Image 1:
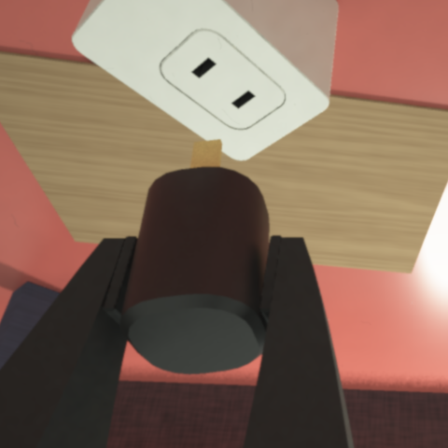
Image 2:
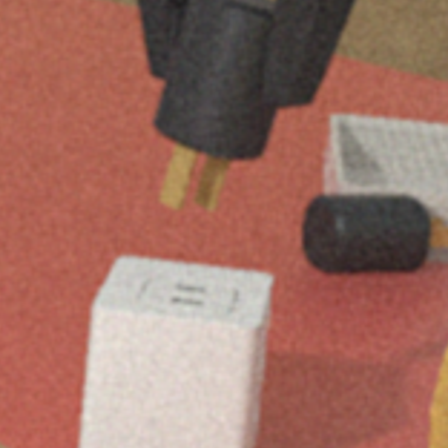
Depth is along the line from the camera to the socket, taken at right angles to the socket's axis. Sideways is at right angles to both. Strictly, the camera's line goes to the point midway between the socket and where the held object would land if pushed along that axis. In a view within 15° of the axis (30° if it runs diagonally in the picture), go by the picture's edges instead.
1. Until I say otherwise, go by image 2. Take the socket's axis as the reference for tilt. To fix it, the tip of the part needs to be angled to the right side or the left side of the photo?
It needs to be angled to the right side.

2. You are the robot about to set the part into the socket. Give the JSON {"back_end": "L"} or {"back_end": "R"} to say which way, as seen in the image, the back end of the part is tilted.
{"back_end": "R"}

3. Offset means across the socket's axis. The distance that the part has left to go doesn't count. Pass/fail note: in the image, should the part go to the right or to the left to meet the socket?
To the right

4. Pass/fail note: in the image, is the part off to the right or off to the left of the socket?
Off to the left

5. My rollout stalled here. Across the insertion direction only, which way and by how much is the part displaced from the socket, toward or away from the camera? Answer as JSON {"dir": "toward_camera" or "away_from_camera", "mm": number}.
{"dir": "toward_camera", "mm": 4}

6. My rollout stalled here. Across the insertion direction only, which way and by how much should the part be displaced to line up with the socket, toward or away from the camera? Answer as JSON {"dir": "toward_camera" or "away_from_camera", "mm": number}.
{"dir": "away_from_camera", "mm": 4}

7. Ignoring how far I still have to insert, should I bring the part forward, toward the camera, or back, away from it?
I should bring it back.
